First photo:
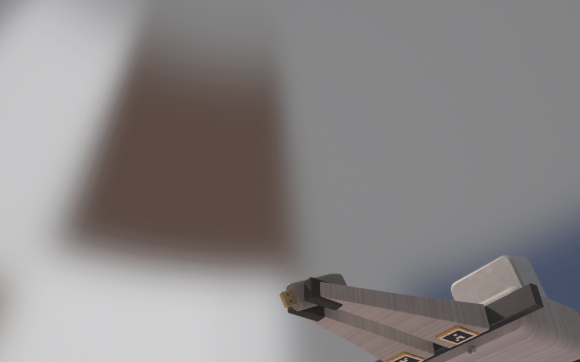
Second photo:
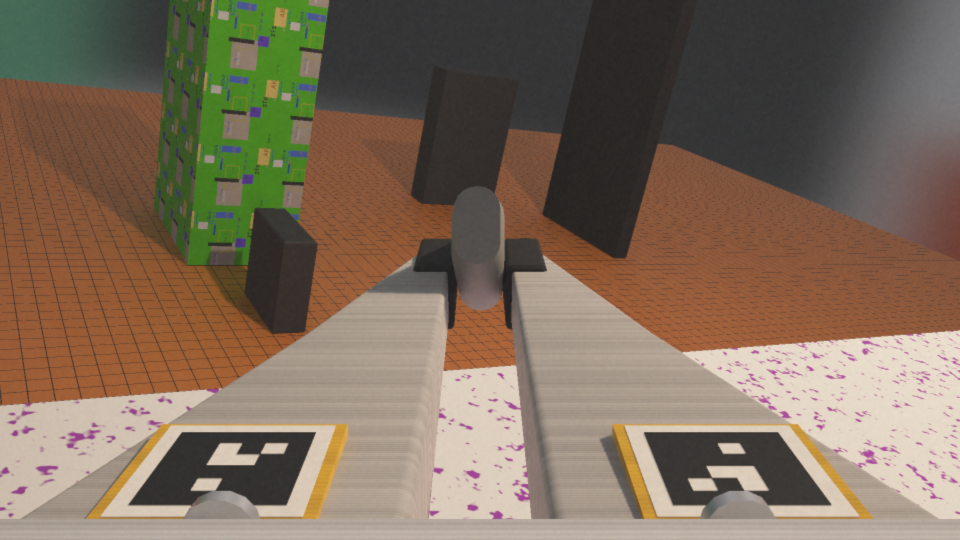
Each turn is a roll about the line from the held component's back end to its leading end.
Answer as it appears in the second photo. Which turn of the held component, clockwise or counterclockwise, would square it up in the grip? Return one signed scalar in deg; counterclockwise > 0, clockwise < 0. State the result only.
0

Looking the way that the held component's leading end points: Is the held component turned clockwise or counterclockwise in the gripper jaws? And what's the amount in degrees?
0 degrees

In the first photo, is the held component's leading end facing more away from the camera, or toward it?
Toward
